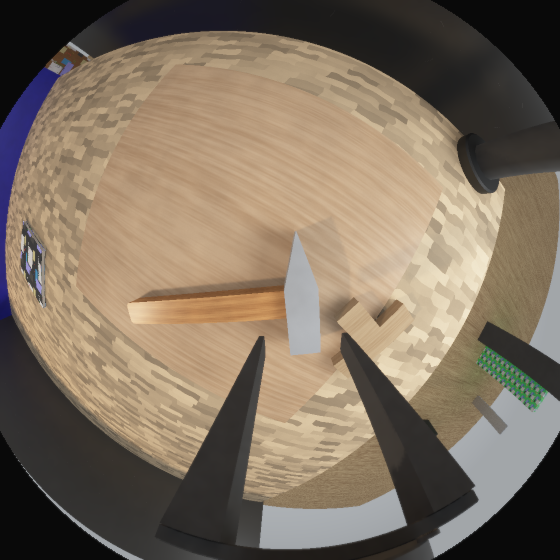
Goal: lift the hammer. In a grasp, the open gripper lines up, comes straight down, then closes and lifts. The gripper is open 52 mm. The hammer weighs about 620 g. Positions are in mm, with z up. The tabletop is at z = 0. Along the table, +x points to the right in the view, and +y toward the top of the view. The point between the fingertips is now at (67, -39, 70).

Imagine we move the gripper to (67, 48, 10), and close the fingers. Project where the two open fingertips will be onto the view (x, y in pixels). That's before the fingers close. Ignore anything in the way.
(270, 218) and (328, 217)

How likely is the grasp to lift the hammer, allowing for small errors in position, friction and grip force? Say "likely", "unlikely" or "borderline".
unlikely

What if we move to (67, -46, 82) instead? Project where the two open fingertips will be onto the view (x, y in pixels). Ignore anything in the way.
(263, 363) and (343, 359)

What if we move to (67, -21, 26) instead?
(269, 300) and (329, 297)
